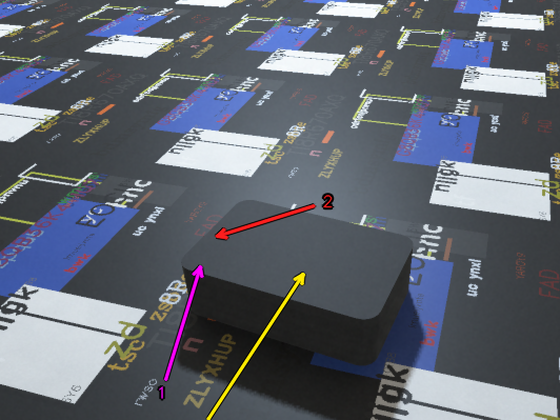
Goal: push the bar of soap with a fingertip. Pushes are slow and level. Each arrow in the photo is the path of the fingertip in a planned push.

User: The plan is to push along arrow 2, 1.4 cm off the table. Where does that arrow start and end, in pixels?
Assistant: From (313, 206) to (217, 236)

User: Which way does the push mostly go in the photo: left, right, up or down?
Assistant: left

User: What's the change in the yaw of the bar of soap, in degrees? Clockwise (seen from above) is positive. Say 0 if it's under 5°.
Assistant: -25
